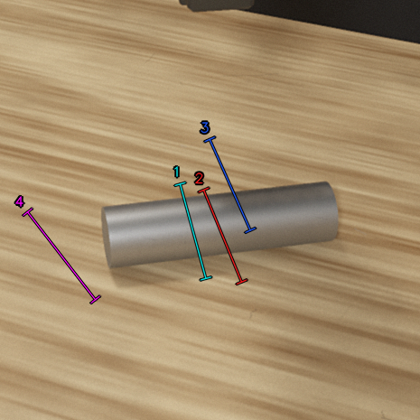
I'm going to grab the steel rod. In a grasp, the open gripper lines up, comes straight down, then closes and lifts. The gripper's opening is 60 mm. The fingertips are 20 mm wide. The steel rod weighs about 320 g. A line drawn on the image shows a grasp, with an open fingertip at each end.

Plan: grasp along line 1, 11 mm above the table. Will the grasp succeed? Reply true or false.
true
